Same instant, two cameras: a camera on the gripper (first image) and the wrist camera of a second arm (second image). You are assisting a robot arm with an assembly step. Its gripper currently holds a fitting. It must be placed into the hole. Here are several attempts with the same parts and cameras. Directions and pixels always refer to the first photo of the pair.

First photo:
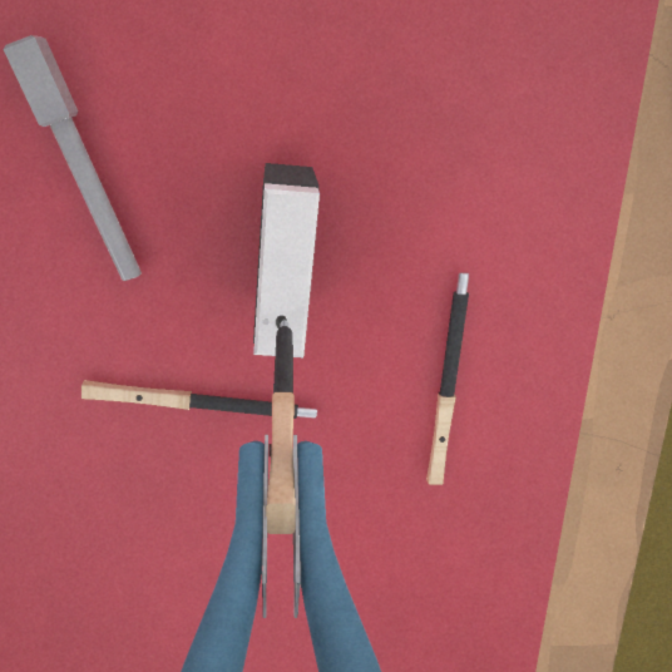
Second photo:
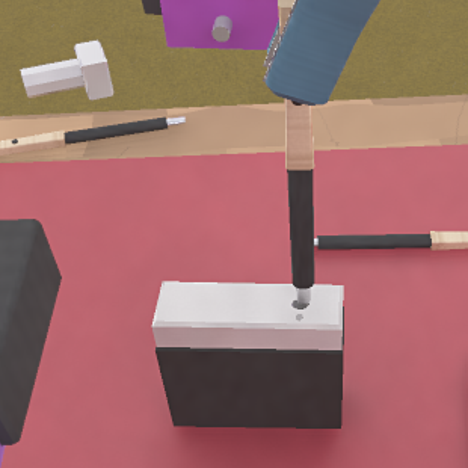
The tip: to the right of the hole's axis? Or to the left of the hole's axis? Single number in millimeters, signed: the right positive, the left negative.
+1.0

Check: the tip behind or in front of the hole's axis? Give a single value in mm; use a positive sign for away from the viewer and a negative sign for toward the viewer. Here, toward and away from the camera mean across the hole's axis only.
+1.1

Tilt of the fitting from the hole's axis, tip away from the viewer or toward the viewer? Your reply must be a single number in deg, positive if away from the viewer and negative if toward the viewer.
0

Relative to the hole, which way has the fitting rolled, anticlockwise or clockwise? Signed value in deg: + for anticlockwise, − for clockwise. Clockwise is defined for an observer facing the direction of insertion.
+4

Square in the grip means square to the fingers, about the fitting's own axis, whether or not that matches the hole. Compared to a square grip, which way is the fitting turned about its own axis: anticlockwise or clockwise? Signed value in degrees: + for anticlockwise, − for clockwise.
0

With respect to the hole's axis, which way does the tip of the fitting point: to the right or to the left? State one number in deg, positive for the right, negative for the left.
+1

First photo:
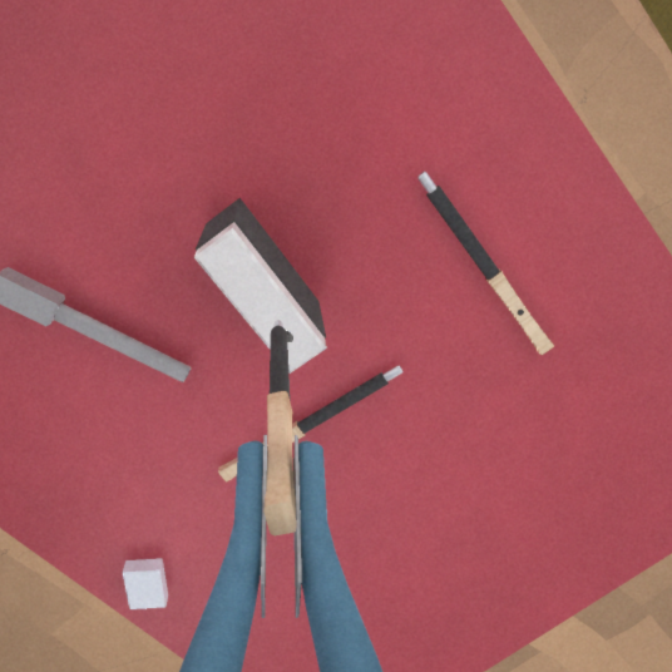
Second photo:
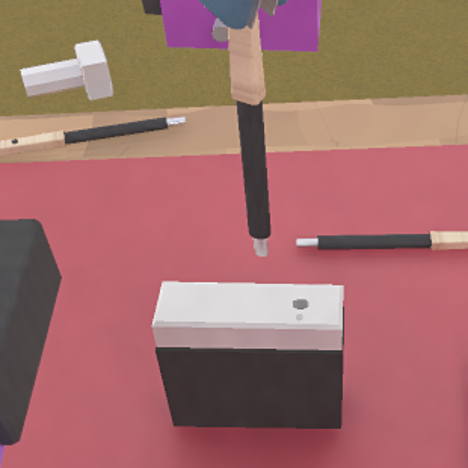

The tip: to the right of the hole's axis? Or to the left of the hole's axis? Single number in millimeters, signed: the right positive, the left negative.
-2.6

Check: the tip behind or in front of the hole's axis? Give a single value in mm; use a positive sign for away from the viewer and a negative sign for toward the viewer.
-10.5

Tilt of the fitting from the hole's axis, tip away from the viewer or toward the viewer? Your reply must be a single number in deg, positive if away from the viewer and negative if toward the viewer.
0

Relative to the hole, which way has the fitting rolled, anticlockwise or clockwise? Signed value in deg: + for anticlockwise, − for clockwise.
-24

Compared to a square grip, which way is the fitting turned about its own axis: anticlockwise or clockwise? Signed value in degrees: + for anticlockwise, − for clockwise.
+13

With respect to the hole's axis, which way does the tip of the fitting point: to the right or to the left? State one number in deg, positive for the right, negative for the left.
0

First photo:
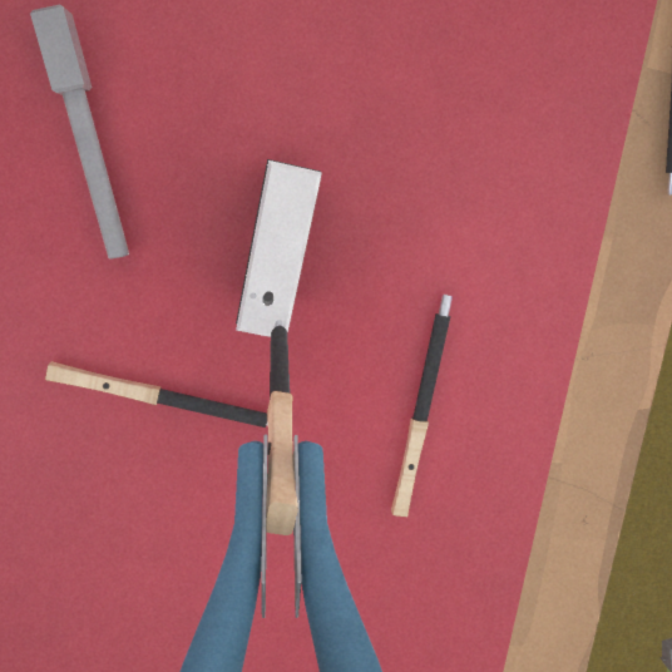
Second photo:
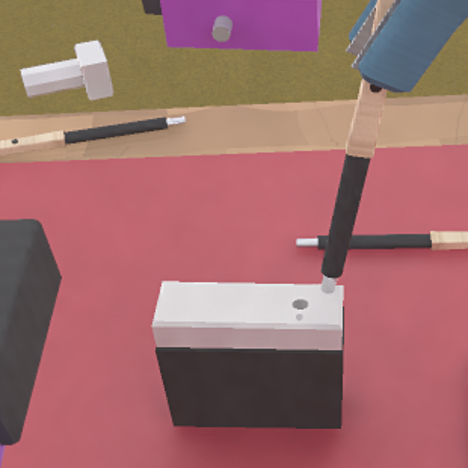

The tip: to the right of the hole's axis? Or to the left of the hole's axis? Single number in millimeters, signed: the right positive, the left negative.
+3.1

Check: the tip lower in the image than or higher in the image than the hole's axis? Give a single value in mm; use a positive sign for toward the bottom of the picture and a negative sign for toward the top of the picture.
+8.1

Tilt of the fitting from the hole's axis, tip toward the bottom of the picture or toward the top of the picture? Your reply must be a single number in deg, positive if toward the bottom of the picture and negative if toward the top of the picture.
-8

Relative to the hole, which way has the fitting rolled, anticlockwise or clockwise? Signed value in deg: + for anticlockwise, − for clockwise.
+1

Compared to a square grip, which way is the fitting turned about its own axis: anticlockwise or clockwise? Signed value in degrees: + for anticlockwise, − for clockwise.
-10

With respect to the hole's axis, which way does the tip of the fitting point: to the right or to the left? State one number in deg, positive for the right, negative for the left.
+1

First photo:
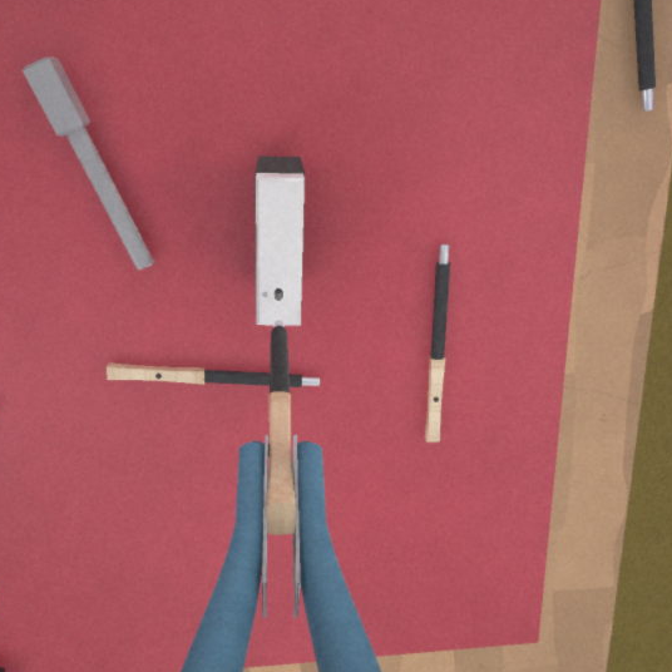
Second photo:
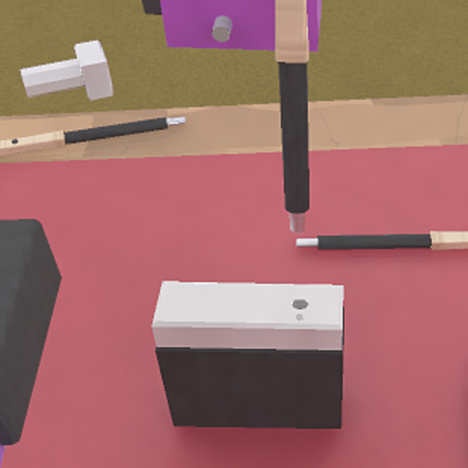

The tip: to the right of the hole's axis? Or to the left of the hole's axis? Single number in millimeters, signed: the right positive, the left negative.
0.0

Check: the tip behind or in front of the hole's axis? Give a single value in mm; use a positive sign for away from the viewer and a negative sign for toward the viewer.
0.0

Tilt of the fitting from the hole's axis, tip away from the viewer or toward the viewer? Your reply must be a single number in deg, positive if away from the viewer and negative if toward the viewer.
0

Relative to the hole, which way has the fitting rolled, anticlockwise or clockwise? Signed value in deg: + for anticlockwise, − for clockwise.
0

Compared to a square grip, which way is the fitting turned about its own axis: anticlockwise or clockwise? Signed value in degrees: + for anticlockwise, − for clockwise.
0

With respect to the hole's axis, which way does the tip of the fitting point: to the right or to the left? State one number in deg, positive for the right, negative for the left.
0

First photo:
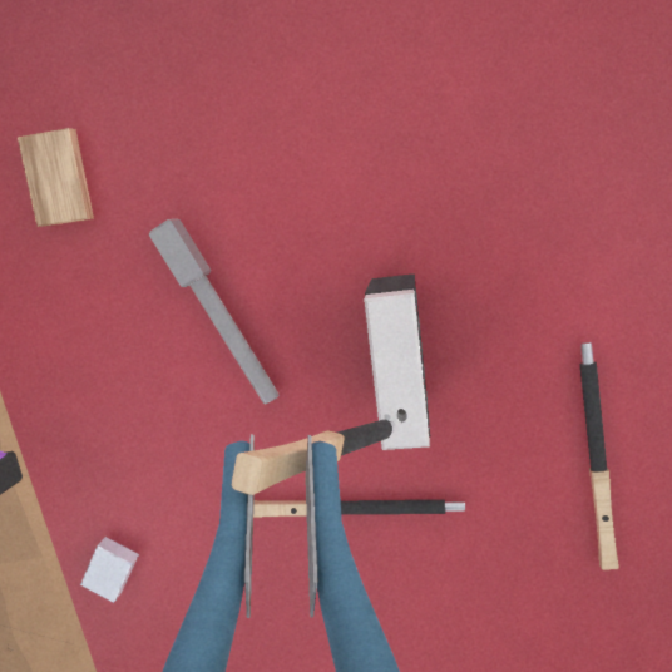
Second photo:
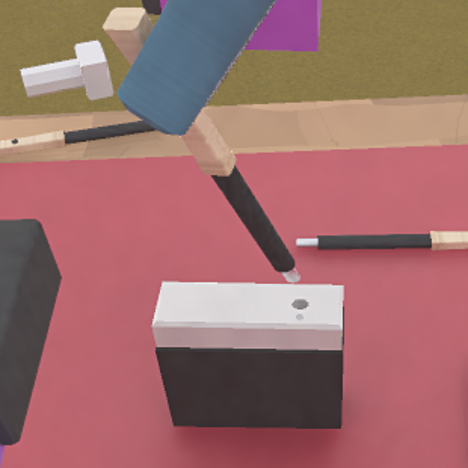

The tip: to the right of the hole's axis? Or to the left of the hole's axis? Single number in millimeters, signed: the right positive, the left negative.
-3.0

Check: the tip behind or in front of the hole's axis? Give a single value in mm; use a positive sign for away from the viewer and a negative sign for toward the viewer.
-0.9

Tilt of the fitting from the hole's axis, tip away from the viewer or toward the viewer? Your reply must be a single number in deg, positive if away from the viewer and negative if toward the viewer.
+13

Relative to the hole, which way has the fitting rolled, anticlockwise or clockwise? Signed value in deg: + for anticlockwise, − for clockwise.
-16

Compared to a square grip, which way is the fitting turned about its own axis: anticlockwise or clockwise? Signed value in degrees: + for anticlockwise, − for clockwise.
-12

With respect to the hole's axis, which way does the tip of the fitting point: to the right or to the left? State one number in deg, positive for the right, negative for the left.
+15

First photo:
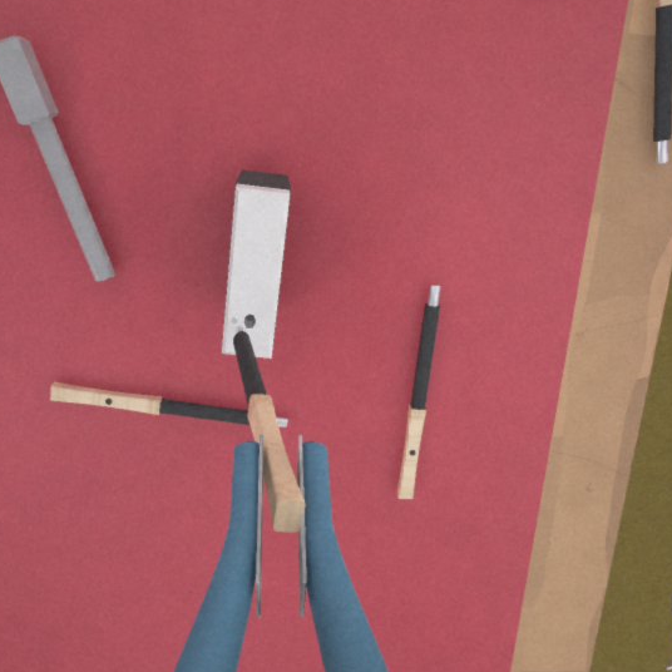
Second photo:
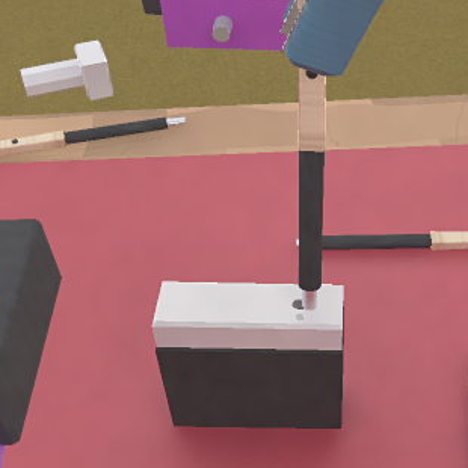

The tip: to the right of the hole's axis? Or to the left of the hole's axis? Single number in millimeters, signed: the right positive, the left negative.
-2.9

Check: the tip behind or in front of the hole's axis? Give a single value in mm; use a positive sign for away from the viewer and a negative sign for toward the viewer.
+2.8

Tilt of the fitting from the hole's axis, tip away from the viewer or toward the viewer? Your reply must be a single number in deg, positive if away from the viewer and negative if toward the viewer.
-1

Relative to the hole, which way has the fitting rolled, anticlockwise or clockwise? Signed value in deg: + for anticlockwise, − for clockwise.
-2

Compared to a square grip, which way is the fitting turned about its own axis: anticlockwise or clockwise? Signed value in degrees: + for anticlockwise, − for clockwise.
-8

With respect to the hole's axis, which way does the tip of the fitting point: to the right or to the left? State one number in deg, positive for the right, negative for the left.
-8
